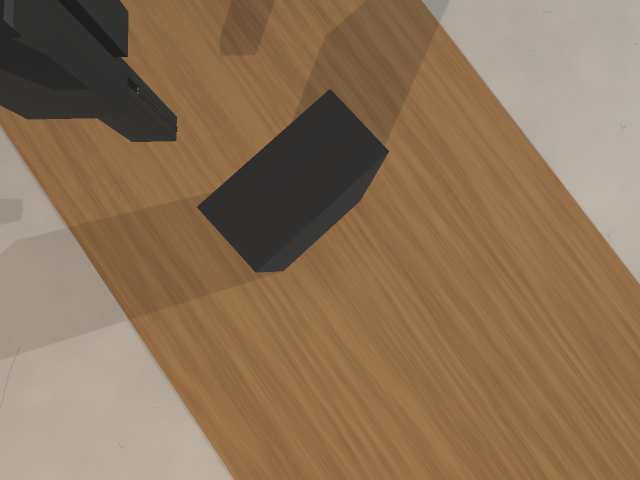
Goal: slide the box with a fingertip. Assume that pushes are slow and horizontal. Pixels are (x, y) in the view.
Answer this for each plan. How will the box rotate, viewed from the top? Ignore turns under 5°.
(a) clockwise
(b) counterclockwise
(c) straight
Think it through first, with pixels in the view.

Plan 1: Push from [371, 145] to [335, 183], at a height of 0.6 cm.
Center of mass: [300, 203]
The line of the push goes through the center of mass.
That leaves almost no lever to turn it.
Answer: c
